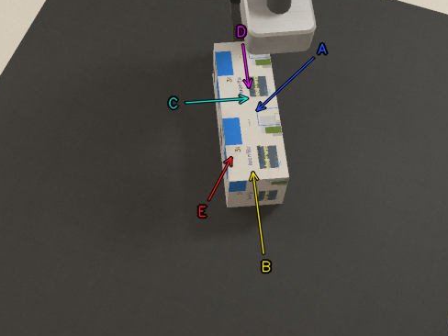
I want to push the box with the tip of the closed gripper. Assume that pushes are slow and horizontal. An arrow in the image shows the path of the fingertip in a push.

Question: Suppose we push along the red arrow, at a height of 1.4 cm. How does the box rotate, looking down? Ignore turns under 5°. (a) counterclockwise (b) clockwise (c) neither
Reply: a
